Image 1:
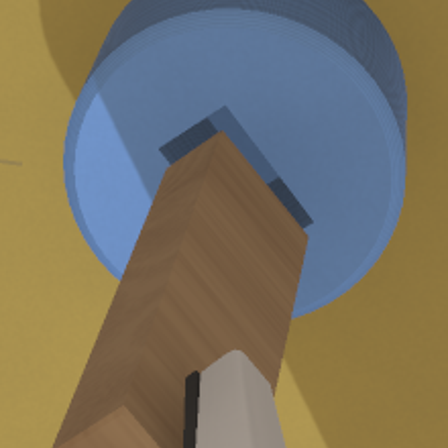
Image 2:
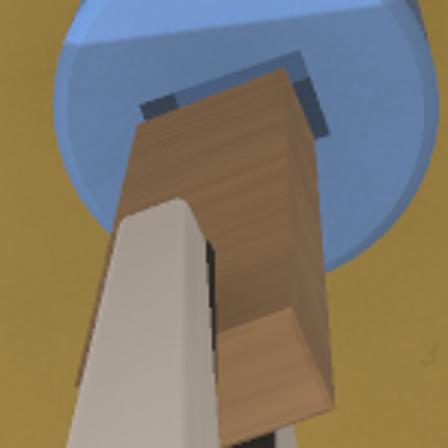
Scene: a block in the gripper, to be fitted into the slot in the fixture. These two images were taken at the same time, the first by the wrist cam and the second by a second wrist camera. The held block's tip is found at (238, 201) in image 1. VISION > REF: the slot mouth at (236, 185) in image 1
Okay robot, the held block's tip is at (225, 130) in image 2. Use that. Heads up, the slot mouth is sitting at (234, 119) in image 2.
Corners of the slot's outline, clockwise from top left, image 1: (158, 148), (225, 104), (314, 222), (246, 263)
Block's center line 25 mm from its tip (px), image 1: (211, 288)
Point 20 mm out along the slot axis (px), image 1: (221, 252)
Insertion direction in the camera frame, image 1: [0.15, -0.37, 0.92]
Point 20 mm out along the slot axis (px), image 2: (228, 181)
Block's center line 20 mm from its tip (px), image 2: (221, 188)
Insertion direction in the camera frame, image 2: [0.04, -0.37, 0.93]
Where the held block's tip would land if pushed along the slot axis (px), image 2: (226, 122)
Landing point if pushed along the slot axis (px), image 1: (240, 191)
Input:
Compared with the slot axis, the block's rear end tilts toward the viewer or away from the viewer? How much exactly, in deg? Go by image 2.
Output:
2.0° toward
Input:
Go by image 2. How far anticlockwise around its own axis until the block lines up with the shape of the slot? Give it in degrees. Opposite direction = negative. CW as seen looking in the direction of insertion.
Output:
-2.3
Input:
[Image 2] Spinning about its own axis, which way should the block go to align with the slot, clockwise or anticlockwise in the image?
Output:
It should go clockwise.
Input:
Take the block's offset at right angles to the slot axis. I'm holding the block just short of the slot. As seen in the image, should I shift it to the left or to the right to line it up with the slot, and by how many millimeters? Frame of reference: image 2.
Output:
To the right, 0.9 mm
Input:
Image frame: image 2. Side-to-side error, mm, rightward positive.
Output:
-0.9 mm
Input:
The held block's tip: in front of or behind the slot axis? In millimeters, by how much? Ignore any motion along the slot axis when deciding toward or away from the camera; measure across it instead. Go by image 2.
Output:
0.4 mm behind
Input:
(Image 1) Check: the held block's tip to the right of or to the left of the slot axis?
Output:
Right
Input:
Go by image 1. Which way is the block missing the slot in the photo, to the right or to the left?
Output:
It's missing it to the right.
